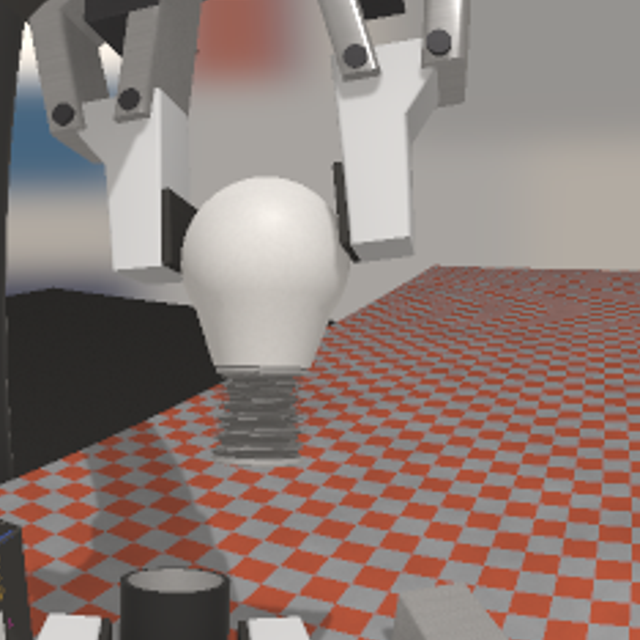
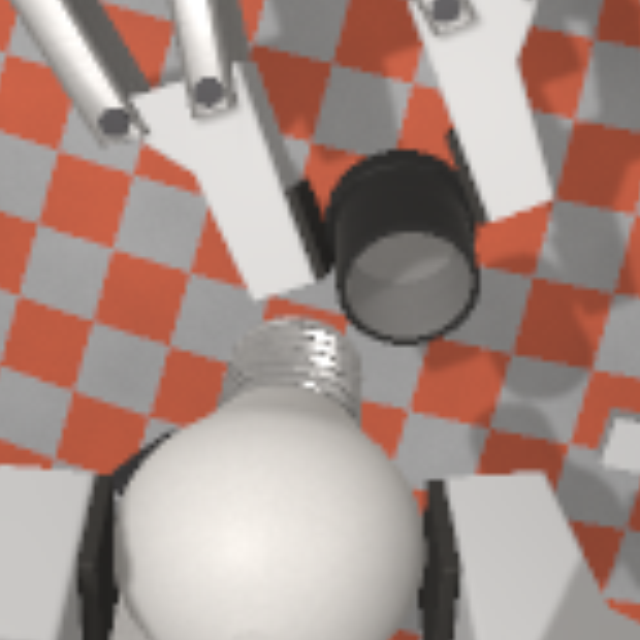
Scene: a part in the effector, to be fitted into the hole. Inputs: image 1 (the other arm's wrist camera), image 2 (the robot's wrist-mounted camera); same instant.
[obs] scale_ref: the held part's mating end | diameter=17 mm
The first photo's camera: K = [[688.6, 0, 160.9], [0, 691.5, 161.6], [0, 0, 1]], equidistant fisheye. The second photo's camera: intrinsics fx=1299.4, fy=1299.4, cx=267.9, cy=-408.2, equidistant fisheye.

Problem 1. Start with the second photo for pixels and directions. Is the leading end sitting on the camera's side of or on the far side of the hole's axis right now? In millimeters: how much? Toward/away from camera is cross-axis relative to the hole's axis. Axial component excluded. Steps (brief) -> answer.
The second photo: leading end at (295, 369), hole at (409, 286)
The first photo: leading end at (257, 462), hole at (175, 579)
Let g be the gap along the axis, d the offset away from the second photo's camera, and s the offset to the right in the second photo
s ≈ -15.1 mm
In the second photo it looks 9.0 mm out along the axis: 0.49 g + 0.87 d + 0.07 s = 9.0
In the first photo it looks 20.8 mm out along the axis: 0.97 g + 0.24 d + 0.08 s = 20.8
Solving: g = 23.0 mm, d = -1.4 mm
=> 1.4 mm to the camera's side
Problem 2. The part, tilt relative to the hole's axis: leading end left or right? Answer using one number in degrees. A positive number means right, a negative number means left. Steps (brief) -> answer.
Leading end at (295, 369)
30 mm back along its center line: (274, 512)
If it were straight, that would be at (288, 515)
The difference has a component of 14.3 px left
At about 9.82 px/mm, that's 14.3 / 9.82 = 1.5 mm
Its rear end leans asin(1.5 / 30) = 3° that way, so its leading end points right
=> 3
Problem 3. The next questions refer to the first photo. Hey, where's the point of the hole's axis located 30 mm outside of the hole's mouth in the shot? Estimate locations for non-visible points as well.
(177, 423)
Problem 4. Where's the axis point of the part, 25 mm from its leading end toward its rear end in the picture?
(263, 322)
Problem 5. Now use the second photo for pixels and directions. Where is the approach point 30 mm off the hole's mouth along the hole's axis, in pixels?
(423, 401)
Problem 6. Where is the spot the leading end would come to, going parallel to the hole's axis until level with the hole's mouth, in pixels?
(299, 283)
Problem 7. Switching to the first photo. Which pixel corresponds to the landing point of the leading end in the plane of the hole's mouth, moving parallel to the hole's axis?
(255, 587)
